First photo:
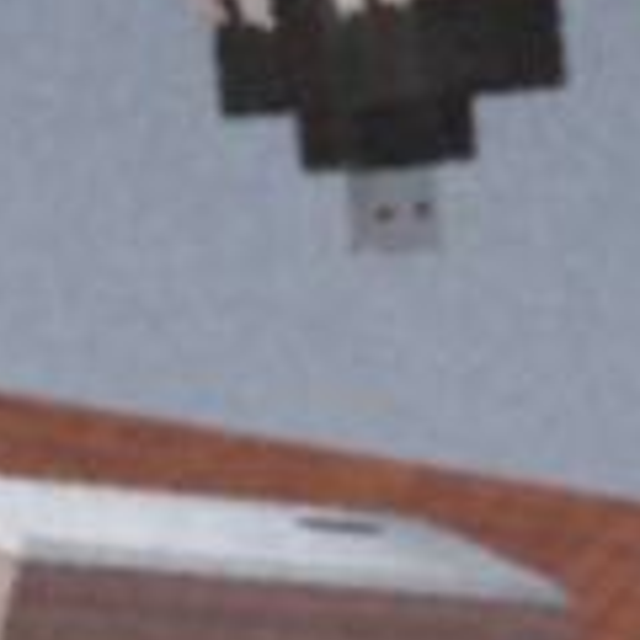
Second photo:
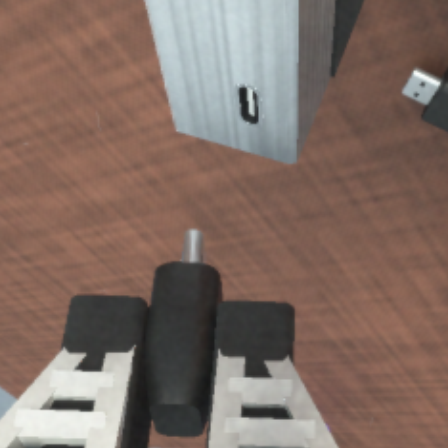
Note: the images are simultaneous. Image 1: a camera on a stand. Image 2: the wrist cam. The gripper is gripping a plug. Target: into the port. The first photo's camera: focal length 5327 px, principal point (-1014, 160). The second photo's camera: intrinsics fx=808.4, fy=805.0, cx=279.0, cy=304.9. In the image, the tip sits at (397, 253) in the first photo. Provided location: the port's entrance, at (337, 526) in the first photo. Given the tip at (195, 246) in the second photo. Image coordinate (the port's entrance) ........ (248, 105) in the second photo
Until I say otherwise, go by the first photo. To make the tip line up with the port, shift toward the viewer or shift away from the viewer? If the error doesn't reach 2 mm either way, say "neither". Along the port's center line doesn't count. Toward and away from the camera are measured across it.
neither

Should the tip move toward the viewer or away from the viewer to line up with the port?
Toward

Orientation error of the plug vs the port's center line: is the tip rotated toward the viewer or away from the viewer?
Toward

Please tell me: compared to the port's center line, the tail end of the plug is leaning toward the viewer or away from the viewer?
Away

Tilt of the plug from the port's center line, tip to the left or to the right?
Right

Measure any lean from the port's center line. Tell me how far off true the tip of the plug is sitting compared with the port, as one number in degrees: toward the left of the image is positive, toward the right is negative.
-18°
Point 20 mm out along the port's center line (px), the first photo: (394, 293)
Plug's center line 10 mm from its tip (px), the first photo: (386, 131)
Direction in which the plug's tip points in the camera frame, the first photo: [0.08, 1.00, -0.03]
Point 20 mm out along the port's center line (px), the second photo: (198, 224)
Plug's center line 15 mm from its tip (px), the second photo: (185, 345)
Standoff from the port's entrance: 23.2 mm
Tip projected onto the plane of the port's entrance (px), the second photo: (254, 107)
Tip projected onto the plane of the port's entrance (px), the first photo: (331, 523)
